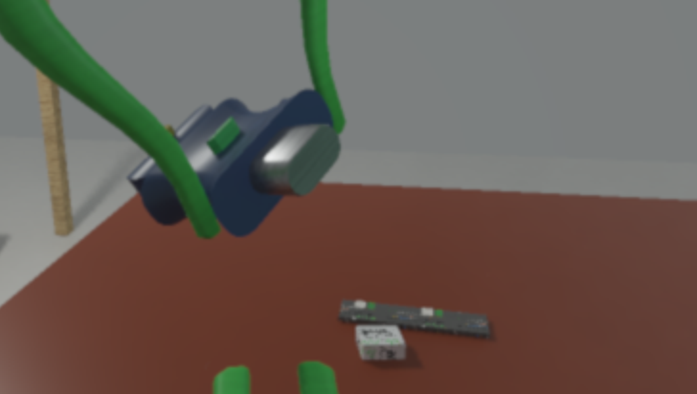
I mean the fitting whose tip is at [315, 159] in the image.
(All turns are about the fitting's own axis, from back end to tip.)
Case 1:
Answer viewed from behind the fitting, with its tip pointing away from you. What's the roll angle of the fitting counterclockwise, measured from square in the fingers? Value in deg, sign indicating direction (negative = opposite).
-8.2
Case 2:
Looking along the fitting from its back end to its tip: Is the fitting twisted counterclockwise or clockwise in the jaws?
clockwise
